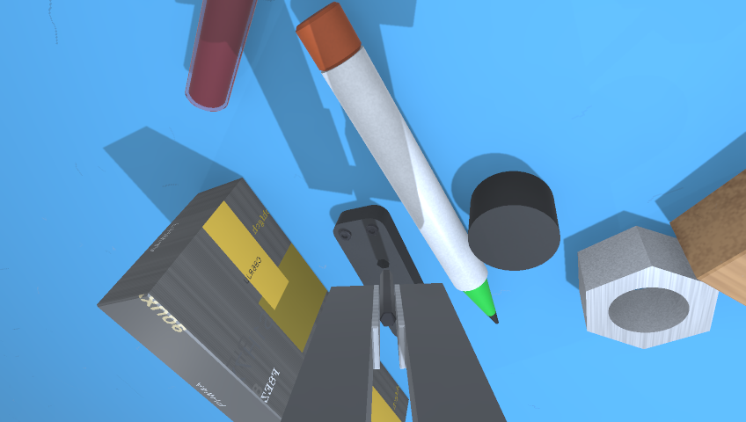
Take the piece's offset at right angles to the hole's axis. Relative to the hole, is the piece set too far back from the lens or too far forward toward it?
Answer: Too far forward toward the lens, 1.0 mm.

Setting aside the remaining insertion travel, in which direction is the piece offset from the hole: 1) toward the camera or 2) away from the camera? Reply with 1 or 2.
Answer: 1

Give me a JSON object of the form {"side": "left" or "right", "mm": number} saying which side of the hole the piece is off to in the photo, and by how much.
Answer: {"side": "right", "mm": 2.5}

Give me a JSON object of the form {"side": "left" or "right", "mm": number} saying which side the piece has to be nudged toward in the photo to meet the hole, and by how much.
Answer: {"side": "left", "mm": 2.5}

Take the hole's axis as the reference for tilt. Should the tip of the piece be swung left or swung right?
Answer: It should be swung right.

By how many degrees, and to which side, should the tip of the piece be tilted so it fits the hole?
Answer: 5° to the right

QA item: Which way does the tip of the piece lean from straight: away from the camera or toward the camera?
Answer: The tip leans 33° away from the camera.

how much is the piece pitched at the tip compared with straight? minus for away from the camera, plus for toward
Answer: -33°
